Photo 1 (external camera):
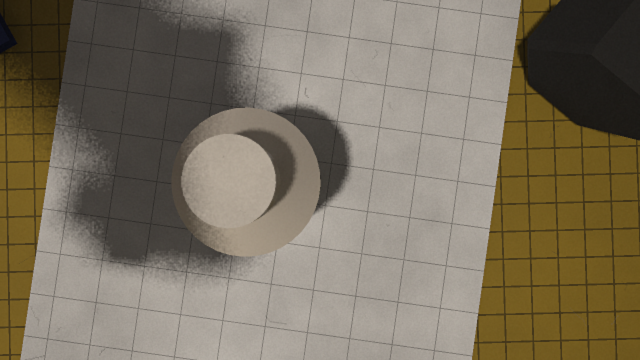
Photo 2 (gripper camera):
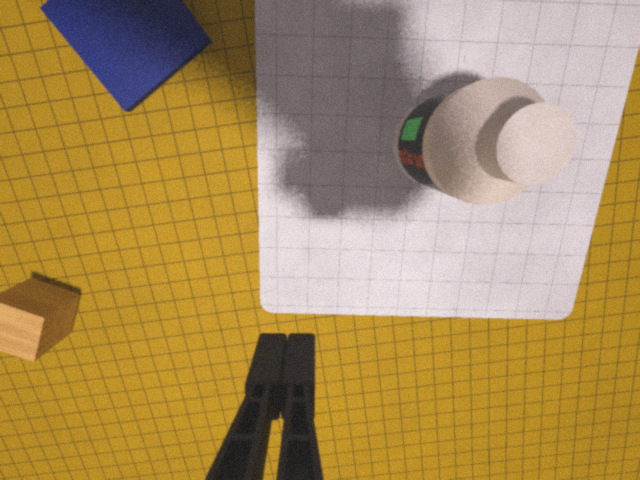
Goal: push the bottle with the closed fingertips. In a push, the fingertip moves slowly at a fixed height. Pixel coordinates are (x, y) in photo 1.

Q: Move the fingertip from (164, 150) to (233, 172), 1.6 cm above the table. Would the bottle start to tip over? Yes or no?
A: No
